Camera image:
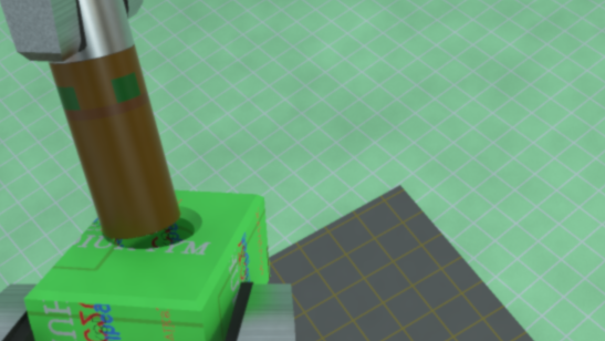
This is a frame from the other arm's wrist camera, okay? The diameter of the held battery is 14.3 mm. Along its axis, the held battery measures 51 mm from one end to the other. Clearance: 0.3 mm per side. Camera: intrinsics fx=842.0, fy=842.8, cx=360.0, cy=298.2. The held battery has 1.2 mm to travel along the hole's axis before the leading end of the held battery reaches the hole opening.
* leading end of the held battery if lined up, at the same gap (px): (151, 219)
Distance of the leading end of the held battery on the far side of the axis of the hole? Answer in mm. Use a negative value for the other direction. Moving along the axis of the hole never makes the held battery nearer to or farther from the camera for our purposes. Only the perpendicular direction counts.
-1.3
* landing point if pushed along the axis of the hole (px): (143, 230)
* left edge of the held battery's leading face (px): (103, 233)
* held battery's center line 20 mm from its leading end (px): (110, 116)
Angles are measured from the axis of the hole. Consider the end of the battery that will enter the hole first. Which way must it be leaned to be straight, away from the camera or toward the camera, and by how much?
Away from the camera, 7°
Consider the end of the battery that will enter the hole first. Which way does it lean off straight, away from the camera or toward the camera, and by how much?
Toward the camera, 7°
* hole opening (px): (152, 225)
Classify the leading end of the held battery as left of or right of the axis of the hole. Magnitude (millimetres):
left, 1.7 mm
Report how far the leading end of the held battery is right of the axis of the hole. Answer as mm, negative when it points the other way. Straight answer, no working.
-1.7
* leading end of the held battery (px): (142, 224)
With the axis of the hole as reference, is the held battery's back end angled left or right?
left
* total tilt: 9 deg
